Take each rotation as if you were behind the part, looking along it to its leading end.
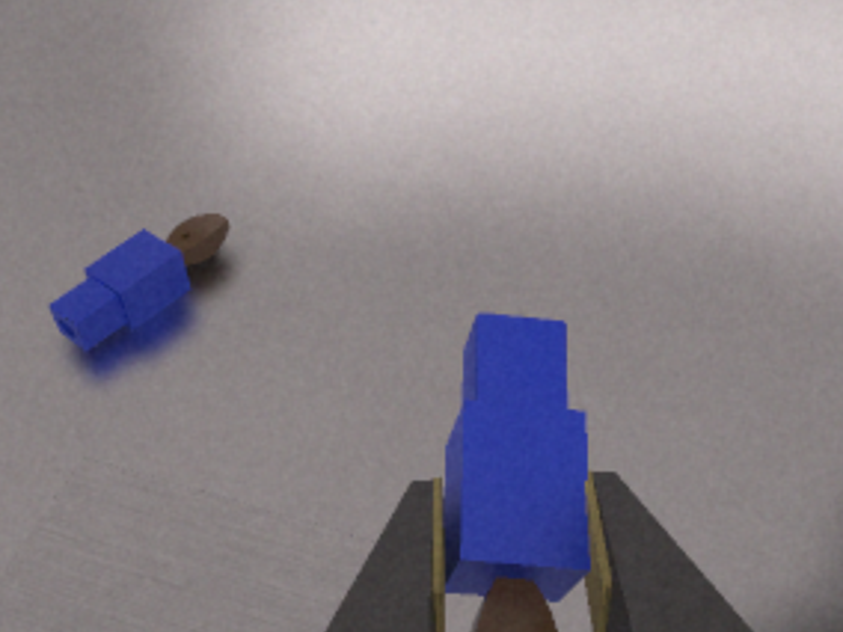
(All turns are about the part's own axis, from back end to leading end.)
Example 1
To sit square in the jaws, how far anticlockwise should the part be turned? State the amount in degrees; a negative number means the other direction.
+13
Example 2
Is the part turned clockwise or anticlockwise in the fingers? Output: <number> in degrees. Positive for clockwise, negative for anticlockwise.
+13
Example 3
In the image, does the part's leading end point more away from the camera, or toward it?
Away
